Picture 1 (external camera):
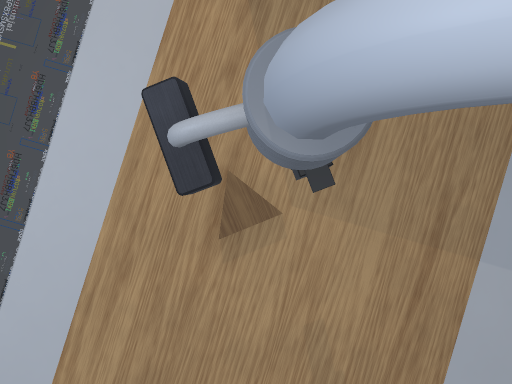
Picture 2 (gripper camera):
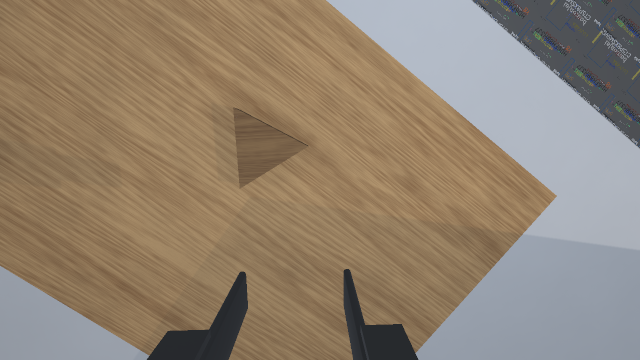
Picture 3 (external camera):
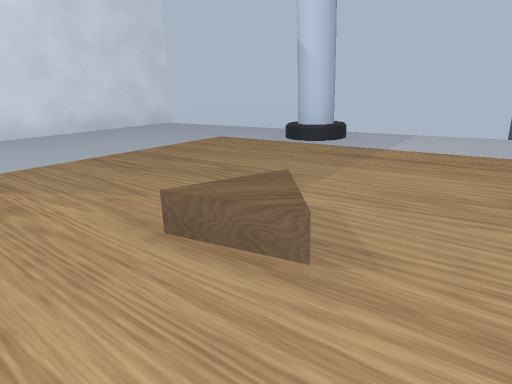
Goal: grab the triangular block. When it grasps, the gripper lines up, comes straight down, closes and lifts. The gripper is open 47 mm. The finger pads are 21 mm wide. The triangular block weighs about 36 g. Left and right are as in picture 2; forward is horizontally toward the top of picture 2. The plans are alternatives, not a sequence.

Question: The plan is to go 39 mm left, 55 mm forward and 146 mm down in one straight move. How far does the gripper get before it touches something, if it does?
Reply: About 155 mm

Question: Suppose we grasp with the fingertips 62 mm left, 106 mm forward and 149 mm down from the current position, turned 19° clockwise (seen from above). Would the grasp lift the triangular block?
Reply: No.

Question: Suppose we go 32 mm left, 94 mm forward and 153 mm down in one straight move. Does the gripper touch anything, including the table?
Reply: Yes.

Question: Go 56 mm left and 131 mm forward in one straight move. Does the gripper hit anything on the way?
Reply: No.

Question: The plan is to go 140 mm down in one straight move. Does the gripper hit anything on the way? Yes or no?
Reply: No

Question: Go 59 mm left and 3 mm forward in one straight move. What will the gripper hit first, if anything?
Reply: Nothing
